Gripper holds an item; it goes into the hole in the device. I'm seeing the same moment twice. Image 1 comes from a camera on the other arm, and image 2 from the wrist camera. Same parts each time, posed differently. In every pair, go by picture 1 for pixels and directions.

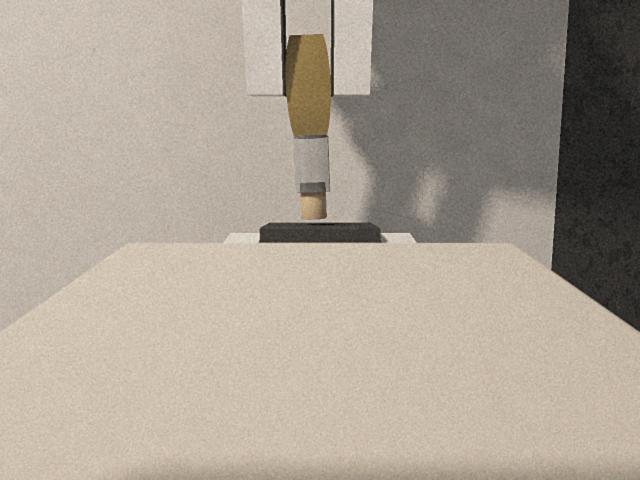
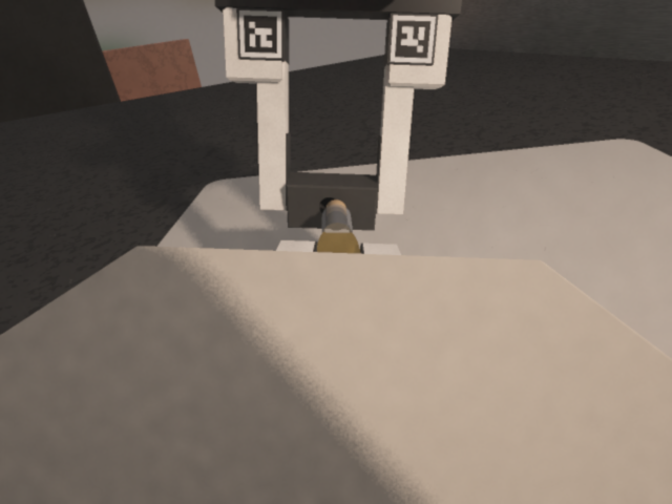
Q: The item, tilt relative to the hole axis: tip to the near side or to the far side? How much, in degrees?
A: 1.9° to the far side

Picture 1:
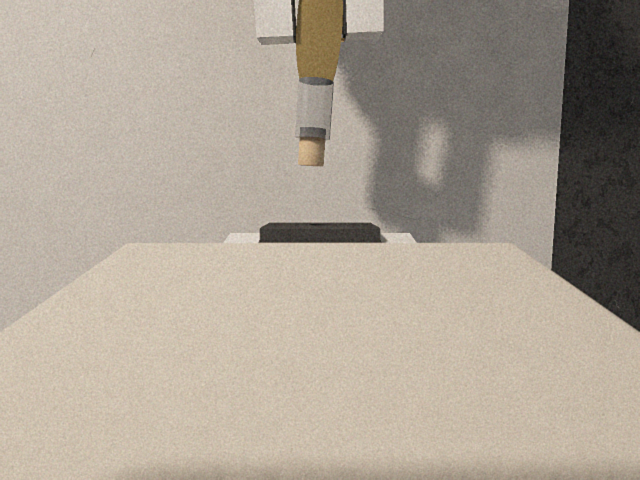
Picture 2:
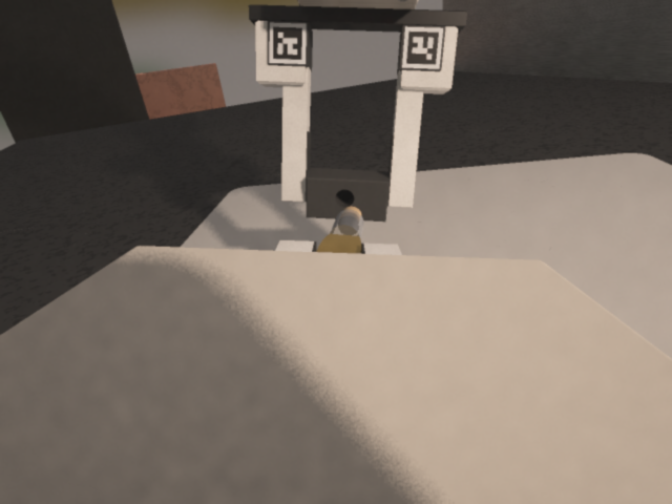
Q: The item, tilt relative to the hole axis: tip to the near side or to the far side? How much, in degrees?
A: 2.9° to the far side

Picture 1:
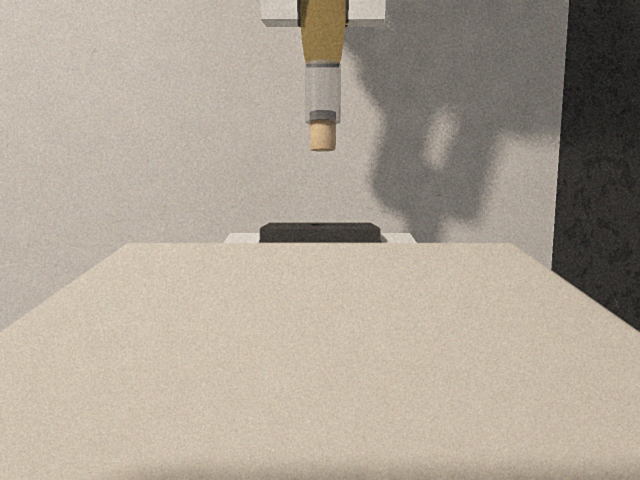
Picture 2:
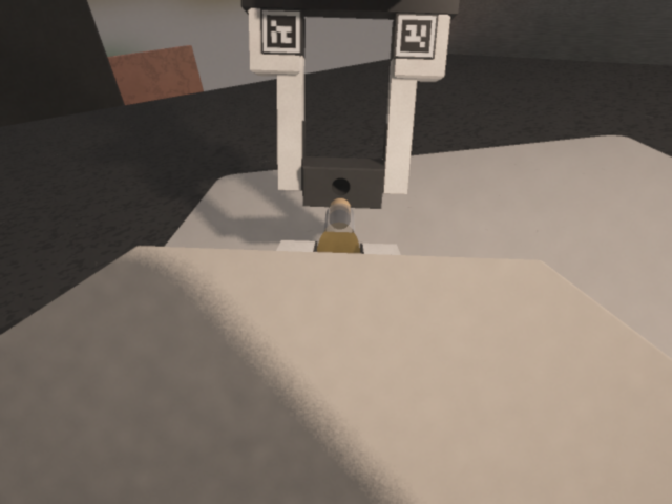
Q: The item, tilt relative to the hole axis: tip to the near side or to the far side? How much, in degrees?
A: 0.0°

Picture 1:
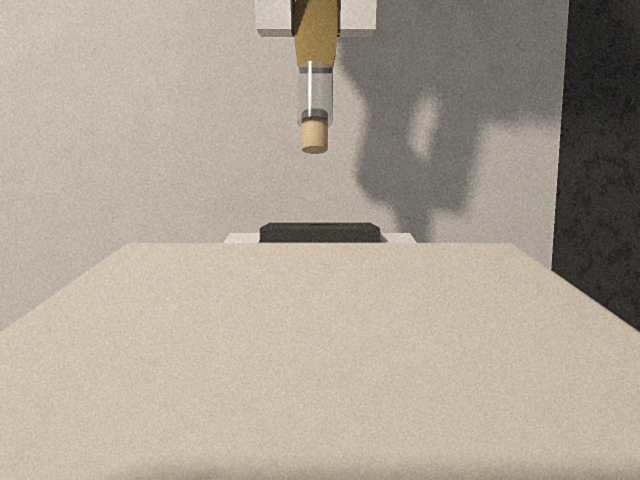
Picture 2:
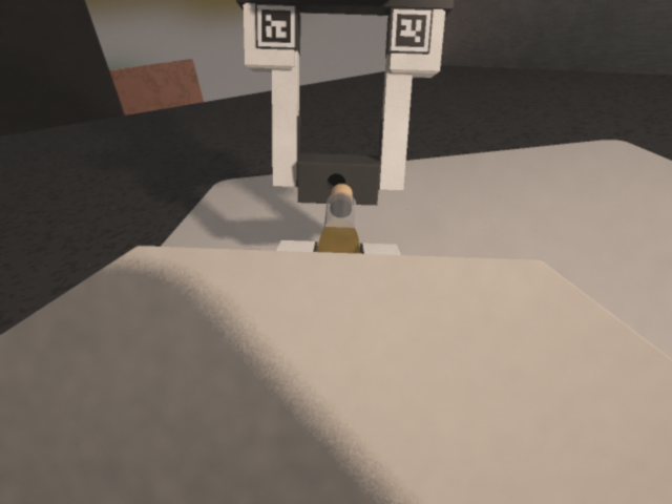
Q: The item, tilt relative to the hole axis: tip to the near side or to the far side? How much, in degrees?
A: 11.7° to the near side

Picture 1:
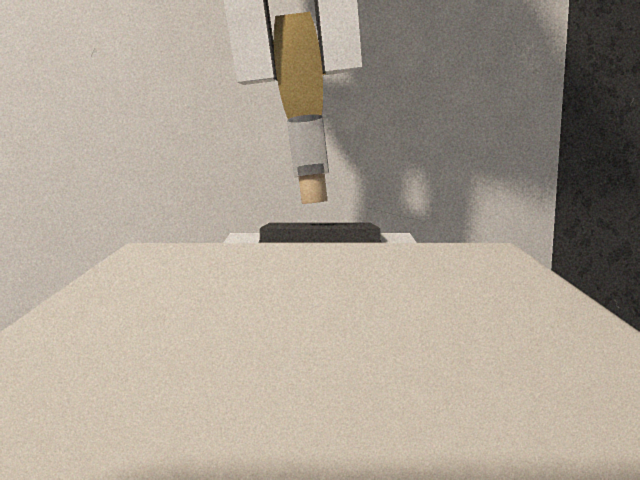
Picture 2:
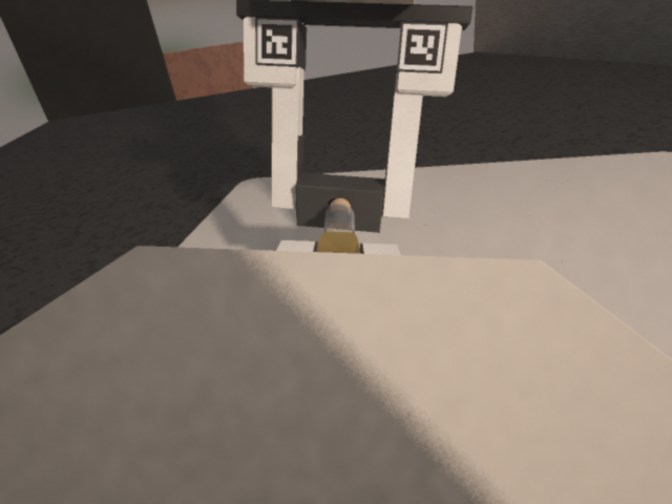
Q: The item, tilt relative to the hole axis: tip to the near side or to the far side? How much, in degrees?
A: 0.6° to the far side

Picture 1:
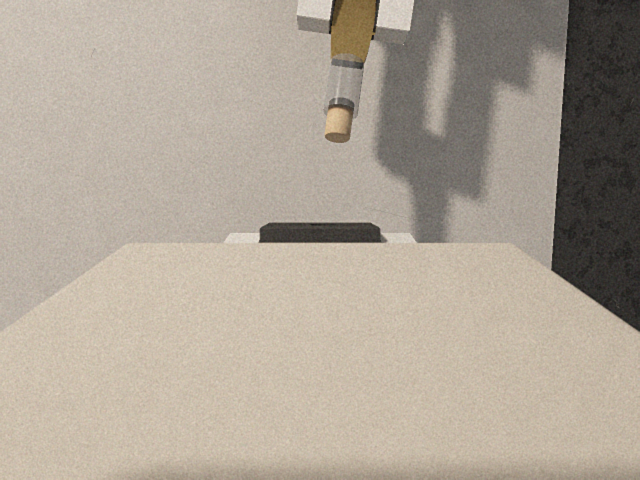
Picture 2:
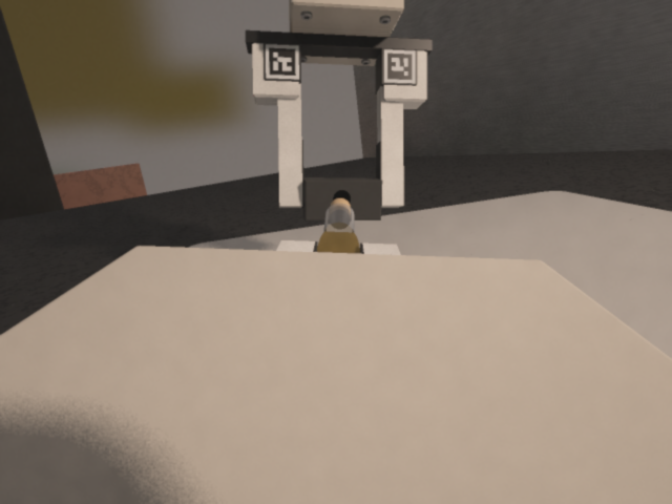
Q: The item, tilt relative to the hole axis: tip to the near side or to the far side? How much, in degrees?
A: 15.6° to the near side
